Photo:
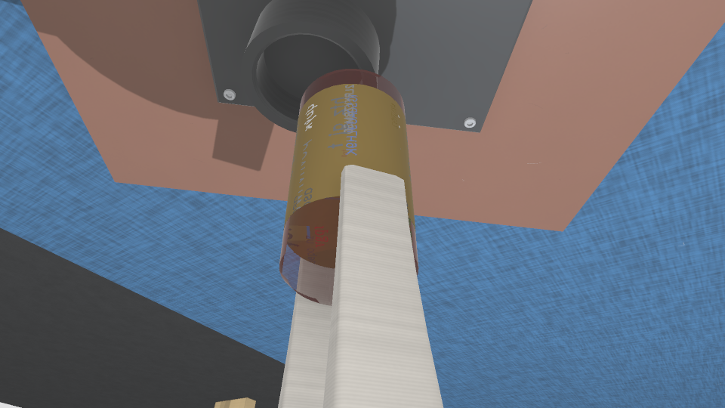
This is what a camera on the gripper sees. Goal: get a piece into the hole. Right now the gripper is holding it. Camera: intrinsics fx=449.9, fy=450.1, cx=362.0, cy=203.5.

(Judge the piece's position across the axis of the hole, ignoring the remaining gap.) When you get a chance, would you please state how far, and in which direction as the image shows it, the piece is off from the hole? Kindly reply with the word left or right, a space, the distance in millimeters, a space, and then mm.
right 13.5 mm
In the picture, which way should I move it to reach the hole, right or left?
left
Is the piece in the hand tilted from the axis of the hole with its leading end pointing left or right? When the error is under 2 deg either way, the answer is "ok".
left
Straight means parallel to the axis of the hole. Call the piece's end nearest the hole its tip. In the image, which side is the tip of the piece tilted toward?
Left
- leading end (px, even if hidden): (352, 108)
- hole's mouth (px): (309, 85)
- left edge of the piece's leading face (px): (308, 101)
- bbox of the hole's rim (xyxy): [255, 36, 362, 125]
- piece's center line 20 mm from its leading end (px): (351, 159)
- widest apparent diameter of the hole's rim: 109 px
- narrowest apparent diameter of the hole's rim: 86 px
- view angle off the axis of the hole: 38 deg
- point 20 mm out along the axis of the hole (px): (298, 131)
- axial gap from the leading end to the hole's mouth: 7.4 mm
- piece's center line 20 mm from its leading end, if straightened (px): (346, 158)
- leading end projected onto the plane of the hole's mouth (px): (354, 92)
